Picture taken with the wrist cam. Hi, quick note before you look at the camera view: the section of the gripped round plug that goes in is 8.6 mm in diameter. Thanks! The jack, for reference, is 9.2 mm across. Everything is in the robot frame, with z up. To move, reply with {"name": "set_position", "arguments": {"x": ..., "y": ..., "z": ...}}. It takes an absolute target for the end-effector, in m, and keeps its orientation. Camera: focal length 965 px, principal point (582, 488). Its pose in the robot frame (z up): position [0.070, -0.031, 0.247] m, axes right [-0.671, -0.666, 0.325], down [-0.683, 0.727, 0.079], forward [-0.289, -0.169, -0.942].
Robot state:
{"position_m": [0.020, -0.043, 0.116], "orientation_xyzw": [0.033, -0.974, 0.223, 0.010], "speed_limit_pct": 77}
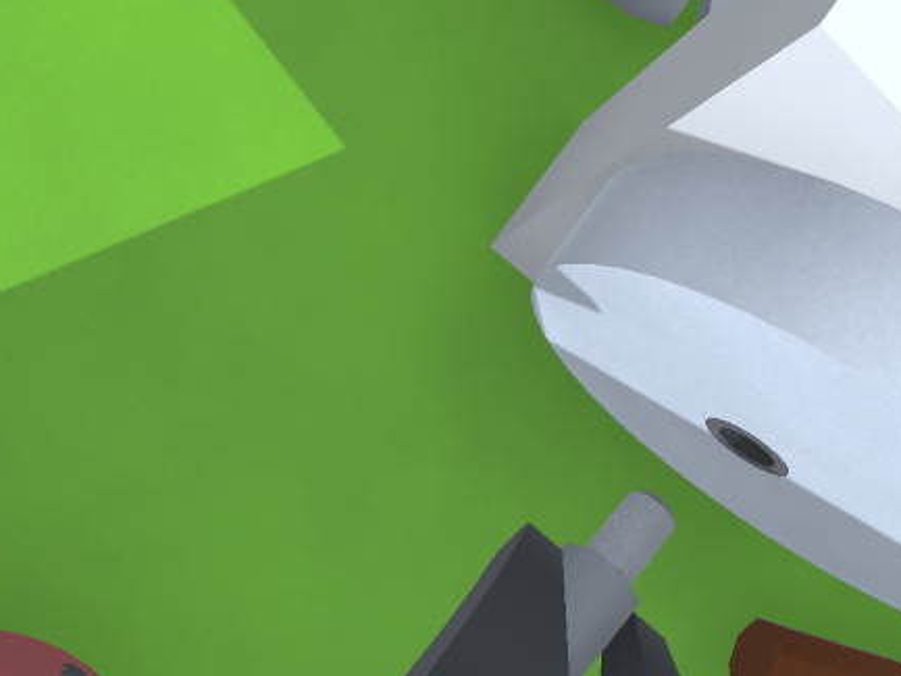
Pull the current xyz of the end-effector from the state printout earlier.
[0.020, -0.043, 0.116]
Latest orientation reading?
[0.033, -0.974, 0.223, 0.010]
